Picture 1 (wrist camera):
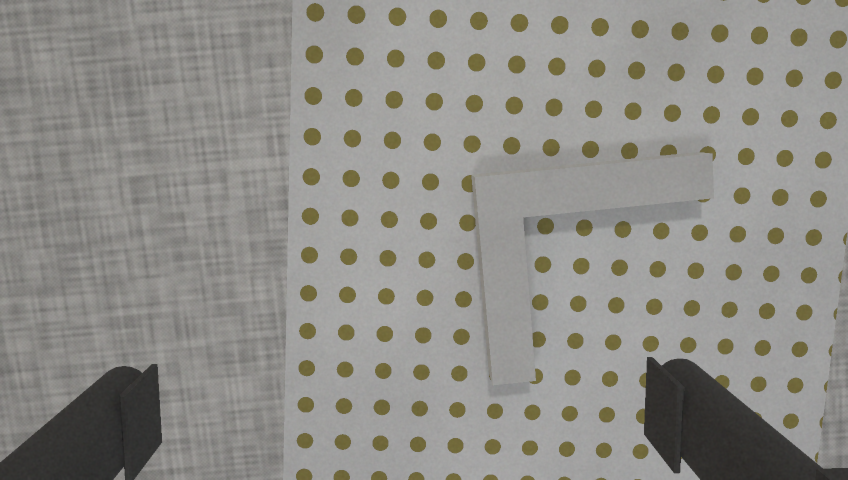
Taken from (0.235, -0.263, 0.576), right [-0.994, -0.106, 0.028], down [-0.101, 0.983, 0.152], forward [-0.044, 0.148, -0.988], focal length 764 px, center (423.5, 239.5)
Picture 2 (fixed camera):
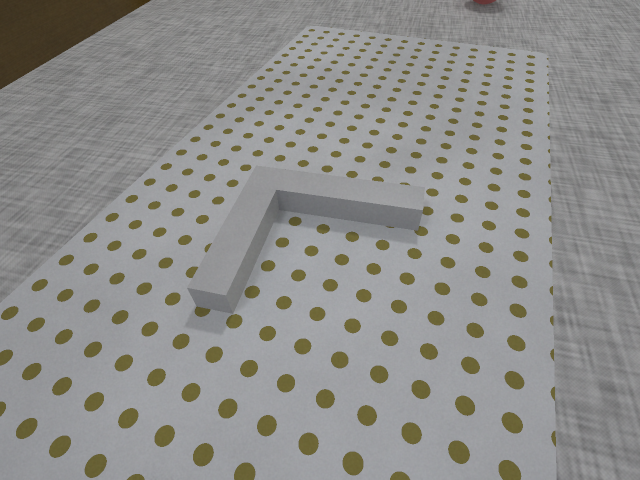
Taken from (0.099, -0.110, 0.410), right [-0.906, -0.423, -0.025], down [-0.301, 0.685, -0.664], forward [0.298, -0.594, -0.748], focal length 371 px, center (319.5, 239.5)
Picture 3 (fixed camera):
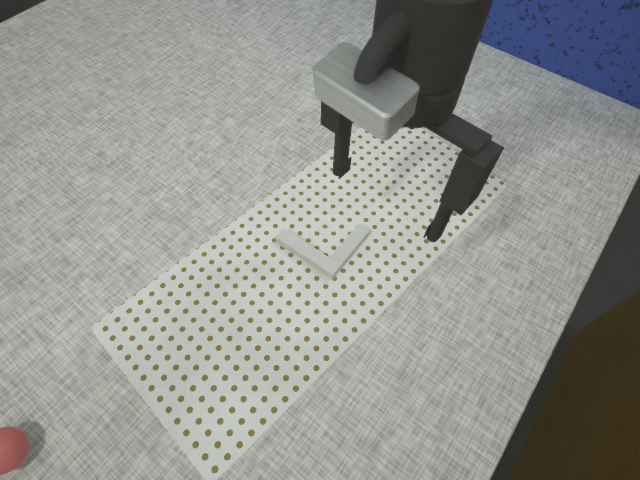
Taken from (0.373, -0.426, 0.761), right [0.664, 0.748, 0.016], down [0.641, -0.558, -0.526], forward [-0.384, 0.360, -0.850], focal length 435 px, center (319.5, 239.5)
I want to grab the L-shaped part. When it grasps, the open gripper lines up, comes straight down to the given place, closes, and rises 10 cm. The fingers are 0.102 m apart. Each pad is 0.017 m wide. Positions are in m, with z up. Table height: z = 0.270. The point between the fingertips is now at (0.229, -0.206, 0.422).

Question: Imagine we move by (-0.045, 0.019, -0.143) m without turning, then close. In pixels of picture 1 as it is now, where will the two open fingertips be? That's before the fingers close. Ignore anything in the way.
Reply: (383, 328) and (636, 325)

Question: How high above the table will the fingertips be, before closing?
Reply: 0.010 m

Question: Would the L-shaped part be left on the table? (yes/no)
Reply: no

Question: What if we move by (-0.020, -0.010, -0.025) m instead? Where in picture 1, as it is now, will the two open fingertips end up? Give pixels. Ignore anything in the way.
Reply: (278, 332) and (698, 327)

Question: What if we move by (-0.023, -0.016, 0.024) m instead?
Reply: (253, 378) and (823, 370)

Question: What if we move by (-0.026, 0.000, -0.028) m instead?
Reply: (303, 372) and (714, 366)

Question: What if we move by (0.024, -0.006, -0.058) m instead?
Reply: (139, 299) and (501, 294)

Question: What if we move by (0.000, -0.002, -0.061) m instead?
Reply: (227, 319) and (579, 315)
